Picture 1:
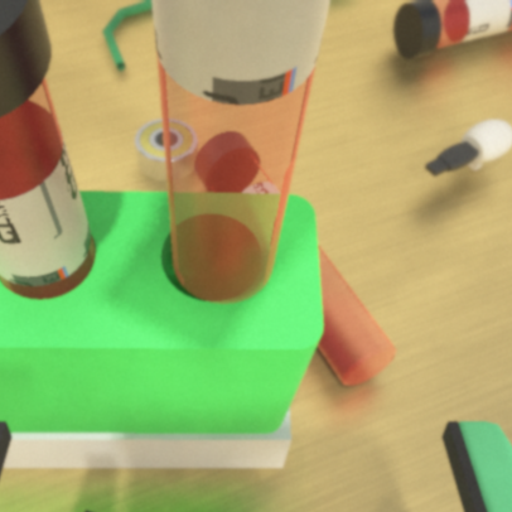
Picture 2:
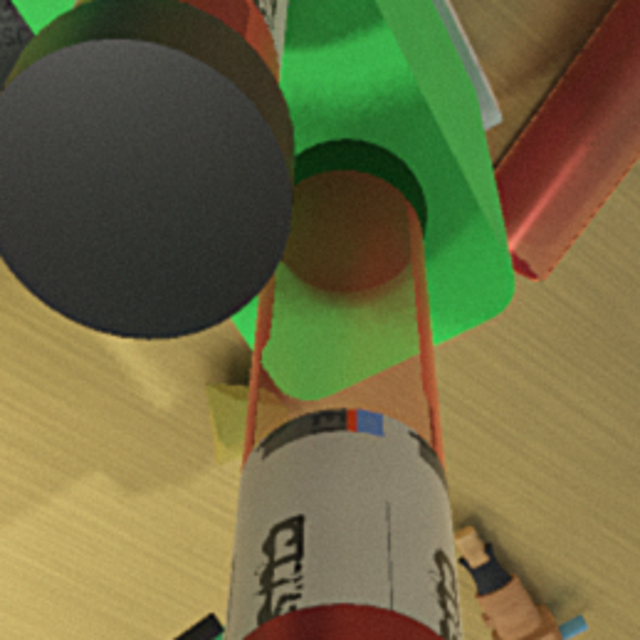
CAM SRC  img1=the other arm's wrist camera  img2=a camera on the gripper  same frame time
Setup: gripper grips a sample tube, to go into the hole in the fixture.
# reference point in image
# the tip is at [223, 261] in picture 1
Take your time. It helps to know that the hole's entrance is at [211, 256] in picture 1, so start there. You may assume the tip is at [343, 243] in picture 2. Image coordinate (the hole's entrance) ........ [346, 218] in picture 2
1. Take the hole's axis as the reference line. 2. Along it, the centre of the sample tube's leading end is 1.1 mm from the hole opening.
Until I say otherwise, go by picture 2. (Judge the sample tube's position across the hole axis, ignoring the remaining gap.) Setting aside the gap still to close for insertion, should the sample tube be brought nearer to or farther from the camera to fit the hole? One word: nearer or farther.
nearer

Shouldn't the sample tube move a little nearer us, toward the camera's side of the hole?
Yes

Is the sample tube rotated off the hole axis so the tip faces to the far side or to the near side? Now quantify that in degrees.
0°
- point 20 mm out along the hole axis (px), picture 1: [213, 200]
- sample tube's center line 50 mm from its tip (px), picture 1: [235, 77]
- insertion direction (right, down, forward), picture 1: [-0.04, 0.36, 0.93]
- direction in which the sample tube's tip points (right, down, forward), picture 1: [-0.04, 0.36, 0.93]
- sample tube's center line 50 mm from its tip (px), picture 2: [343, 461]
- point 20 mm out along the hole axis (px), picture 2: [346, 291]
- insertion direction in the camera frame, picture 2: [0.00, -0.67, 0.75]
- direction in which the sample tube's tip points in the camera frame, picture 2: [0.00, -0.67, 0.75]
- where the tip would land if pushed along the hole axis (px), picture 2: [343, 239]
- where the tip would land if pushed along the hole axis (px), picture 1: [223, 263]

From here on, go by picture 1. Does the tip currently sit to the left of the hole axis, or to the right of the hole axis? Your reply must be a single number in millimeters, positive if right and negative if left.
3
